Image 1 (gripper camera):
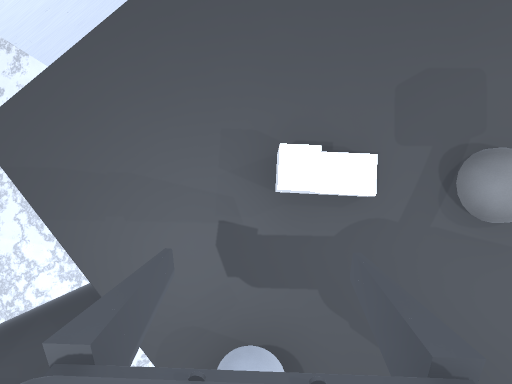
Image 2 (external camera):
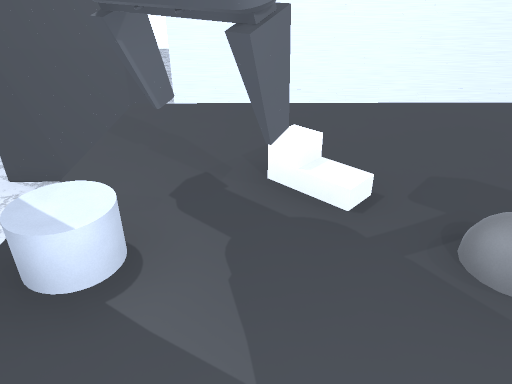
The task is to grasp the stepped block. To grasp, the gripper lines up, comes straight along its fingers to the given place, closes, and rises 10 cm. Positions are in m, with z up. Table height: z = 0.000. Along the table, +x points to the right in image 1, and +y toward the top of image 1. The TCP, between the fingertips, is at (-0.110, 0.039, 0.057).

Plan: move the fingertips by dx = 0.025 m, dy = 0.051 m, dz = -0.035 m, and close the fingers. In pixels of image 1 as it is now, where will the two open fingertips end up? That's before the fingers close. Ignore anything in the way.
(226, 178) and (369, 180)

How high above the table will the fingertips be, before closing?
0.022 m

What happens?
It's held firmly, and lifts cleanly.

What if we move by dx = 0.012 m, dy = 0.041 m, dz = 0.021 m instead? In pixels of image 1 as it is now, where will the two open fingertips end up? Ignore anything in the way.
(183, 188) and (388, 190)

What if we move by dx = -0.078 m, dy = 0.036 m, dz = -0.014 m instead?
(62, 198) and (218, 200)

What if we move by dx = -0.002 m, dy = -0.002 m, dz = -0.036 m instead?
(188, 253) and (331, 256)

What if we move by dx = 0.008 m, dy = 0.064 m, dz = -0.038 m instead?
(204, 160) and (344, 161)

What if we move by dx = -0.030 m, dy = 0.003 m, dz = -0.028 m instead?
(144, 246) and (292, 250)
